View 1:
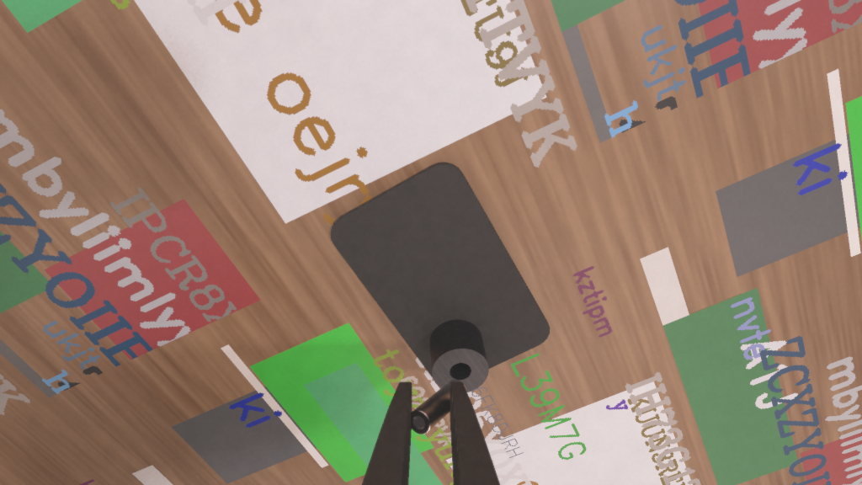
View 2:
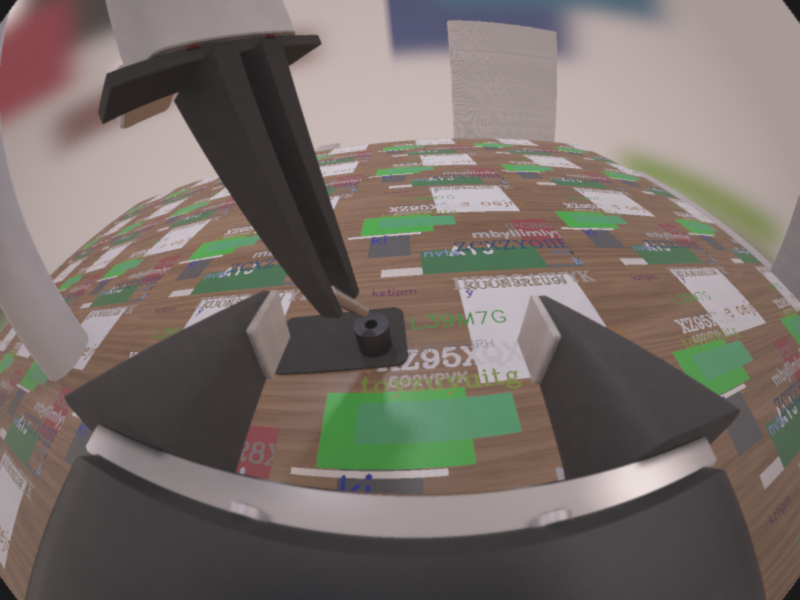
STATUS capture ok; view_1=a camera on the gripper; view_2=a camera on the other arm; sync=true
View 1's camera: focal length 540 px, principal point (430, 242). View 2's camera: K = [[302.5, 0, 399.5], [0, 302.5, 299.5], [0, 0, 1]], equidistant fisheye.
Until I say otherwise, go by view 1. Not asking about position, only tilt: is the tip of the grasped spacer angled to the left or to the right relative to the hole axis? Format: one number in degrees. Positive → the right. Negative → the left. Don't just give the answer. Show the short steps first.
Tip at (456, 390)
20 mm back along its center line: (424, 417)
If it were straight, that would be at (463, 442)
The difference has a component of 34.8 px to the left
At about 3.78 px/mm, that's 34.8 / 3.78 = 9.2 mm
Its tail end leans asin(9.2 / 20) = 27° that way, so its tip points to the right
=> +27

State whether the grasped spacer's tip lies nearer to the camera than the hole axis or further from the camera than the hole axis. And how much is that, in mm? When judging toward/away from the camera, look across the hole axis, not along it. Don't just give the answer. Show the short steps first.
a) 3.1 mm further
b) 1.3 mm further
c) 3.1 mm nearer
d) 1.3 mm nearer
View 1: tip at (456, 390), hole at (460, 371)
View 2: tip at (363, 312), hole at (371, 324)
Let g be the gap along the axis, d the offset away from view 1's camera, and s the offset to the right in view 1
s ≈ -2.0 mm
In view 1 it looks 5.2 mm out along the axis: 0.65 g + 0.76 d + 0.01 s = 5.2
In view 2 it looks 6.3 mm out along the axis: 0.74 g - 0.34 d + 0.59 s = 6.3
Solving: g = 9.5 mm, d = -1.3 mm
=> d

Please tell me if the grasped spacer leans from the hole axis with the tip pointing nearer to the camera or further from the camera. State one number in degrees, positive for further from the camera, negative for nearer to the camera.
+24

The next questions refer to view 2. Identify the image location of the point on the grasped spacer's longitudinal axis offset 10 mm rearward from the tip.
(350, 304)

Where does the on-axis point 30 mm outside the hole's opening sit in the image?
(361, 274)

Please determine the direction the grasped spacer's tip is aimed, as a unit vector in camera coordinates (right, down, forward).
[0.55, 0.39, 0.74]

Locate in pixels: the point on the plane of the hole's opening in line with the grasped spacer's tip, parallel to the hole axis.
(366, 326)

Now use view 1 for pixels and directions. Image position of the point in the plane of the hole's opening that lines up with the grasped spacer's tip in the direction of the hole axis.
(453, 369)

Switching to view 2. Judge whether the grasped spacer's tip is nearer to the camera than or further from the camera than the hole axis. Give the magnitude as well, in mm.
1.1 mm nearer

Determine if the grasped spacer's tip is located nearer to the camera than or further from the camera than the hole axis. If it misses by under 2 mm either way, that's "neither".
neither
